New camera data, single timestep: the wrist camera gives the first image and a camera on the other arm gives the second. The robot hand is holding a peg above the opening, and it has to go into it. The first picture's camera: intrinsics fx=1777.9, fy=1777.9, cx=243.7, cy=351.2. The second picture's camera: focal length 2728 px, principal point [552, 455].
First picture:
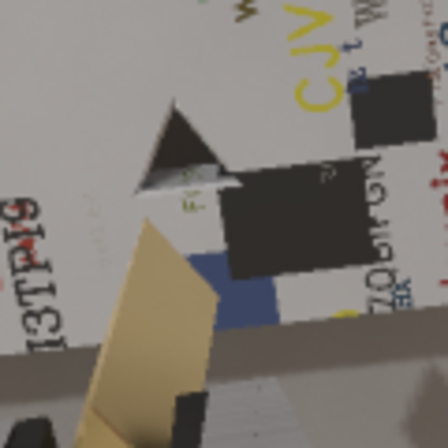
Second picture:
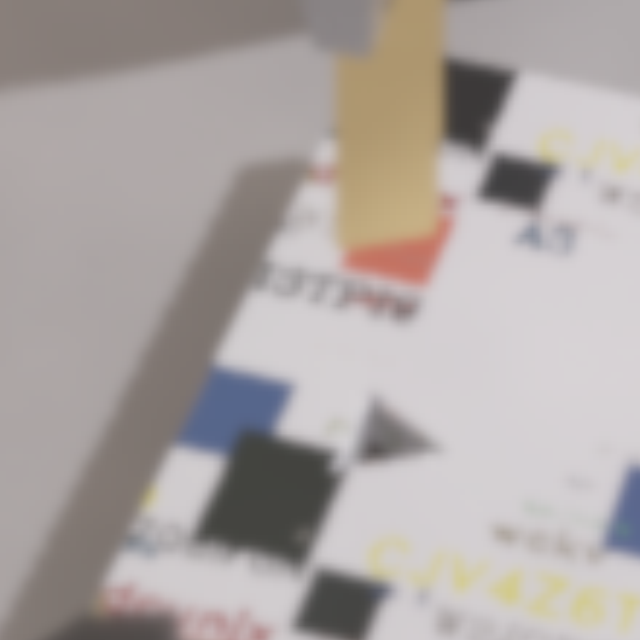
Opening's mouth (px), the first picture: [182, 160]
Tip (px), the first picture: [158, 274]
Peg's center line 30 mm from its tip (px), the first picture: [117, 441]
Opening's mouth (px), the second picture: [383, 436]
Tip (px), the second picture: [378, 223]
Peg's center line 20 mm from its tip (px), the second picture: [380, 43]
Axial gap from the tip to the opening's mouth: 27 mm
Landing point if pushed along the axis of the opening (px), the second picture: [377, 431]
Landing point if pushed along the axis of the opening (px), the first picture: [179, 168]
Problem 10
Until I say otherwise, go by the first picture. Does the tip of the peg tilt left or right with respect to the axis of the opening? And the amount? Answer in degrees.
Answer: Right, 1 deg
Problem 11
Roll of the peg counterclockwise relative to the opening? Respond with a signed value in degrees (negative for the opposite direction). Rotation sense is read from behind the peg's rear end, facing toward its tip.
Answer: +3
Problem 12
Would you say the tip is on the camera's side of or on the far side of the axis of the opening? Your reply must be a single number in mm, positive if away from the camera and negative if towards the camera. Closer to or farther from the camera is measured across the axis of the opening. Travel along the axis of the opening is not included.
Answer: +1
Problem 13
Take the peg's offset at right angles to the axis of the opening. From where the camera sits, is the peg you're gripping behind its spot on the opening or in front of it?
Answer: Behind
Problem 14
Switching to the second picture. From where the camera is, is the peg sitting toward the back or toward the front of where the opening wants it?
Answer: back
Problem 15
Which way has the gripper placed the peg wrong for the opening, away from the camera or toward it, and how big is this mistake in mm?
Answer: Away from the camera, 1 mm.
